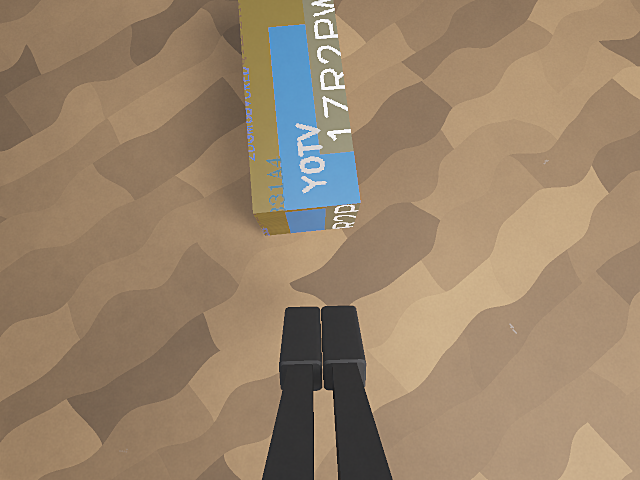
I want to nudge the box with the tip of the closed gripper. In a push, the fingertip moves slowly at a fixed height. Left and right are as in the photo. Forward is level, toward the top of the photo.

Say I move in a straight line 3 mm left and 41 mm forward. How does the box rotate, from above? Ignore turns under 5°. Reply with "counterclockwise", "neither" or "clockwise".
neither

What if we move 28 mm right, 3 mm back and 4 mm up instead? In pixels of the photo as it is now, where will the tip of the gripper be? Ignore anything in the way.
(423, 329)

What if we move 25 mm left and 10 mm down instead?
(238, 320)

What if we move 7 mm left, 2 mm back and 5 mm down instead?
(297, 326)

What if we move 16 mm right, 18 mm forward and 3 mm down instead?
(372, 259)

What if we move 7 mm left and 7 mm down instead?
(297, 318)
